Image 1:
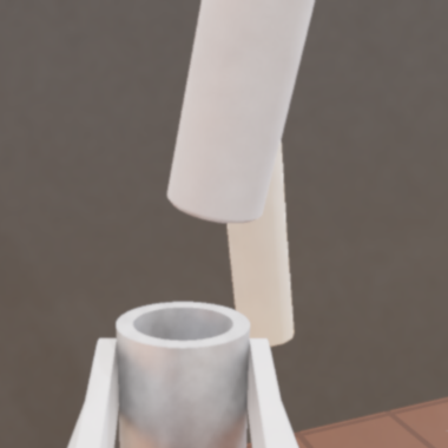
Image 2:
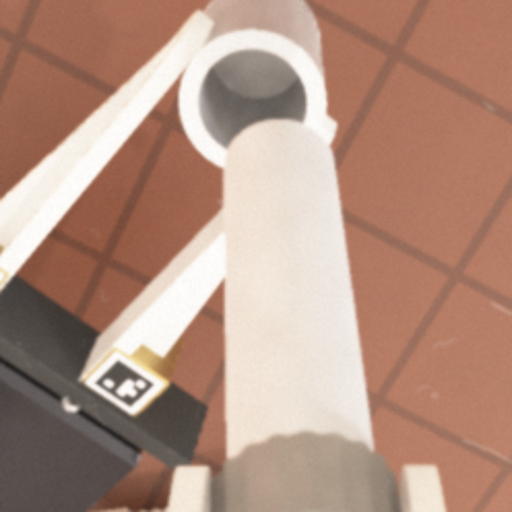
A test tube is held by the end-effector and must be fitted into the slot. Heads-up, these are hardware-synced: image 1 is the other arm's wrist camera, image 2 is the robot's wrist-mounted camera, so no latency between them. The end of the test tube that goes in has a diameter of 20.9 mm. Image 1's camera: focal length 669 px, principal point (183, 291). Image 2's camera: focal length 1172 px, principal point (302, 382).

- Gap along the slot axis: 26.3 mm
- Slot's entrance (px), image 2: (252, 104)
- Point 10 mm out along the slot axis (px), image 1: (183, 280)
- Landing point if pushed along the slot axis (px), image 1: (212, 322)
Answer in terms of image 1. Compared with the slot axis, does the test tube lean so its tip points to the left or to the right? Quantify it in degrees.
Left, 11 deg
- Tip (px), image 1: (214, 207)
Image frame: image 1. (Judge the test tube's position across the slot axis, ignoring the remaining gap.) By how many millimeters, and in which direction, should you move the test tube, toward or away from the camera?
0.7 mm toward the camera
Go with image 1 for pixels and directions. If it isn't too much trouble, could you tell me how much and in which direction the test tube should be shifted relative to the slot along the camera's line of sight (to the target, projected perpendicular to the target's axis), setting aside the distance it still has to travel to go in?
0.7 mm toward the camera
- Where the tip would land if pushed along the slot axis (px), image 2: (279, 122)
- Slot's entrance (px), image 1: (183, 322)
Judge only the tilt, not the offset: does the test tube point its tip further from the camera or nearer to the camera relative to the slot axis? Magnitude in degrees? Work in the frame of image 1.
Further, 8 deg
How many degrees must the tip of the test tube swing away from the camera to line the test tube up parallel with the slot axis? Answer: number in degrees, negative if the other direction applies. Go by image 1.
-8
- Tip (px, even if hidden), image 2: (278, 165)
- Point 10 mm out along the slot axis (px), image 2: (251, 119)
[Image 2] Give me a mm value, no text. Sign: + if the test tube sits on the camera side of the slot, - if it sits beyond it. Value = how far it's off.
-3.5
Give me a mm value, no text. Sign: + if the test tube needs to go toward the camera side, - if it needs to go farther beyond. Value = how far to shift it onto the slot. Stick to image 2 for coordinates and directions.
3.5
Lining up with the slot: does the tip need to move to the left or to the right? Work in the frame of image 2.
Left
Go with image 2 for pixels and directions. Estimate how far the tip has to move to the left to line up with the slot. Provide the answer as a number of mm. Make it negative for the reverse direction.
5.8
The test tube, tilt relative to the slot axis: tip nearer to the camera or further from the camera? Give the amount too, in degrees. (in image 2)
Nearer, 13 deg
